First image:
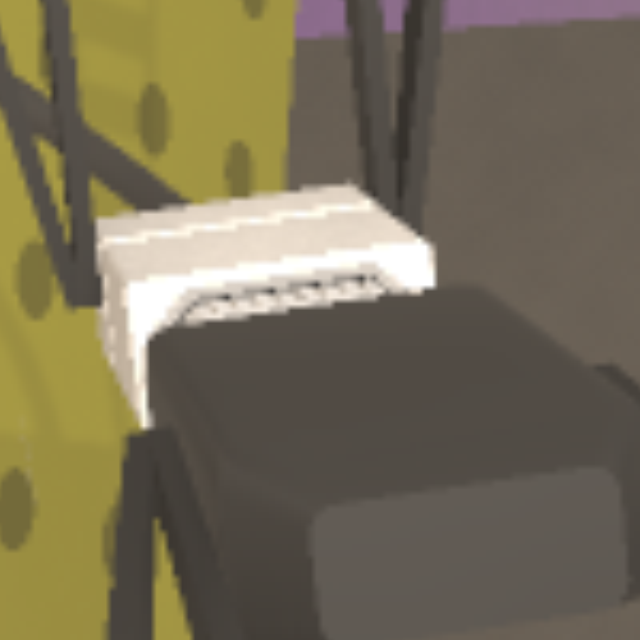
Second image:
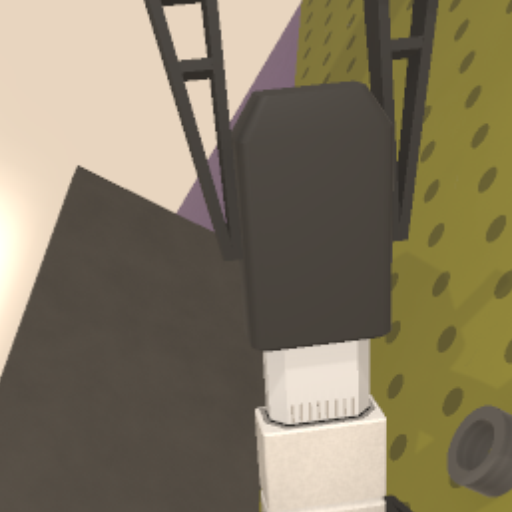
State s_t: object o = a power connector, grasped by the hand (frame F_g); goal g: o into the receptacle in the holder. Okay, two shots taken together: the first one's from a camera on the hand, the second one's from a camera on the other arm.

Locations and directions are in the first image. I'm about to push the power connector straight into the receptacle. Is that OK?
Yes. It's lined up and straight, so guide it straight in.

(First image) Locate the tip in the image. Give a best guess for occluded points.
(287, 339)

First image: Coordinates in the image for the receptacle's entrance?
(287, 338)

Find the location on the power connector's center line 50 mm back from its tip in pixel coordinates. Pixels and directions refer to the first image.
(445, 528)

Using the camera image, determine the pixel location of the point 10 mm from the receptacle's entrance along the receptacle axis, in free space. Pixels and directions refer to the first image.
(312, 368)

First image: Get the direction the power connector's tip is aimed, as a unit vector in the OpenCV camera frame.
[-0.09, -0.15, 0.98]

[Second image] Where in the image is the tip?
(319, 412)

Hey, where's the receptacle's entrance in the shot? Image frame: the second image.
(319, 412)

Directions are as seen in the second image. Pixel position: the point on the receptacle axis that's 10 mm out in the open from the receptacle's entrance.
(317, 363)

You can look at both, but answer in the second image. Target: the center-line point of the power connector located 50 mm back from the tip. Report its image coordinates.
(309, 127)

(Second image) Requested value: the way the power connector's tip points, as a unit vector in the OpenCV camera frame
[0.08, 0.87, 0.48]

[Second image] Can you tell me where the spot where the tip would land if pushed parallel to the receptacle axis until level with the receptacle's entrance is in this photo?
(319, 412)

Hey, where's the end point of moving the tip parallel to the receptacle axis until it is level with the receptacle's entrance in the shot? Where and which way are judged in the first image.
(287, 338)
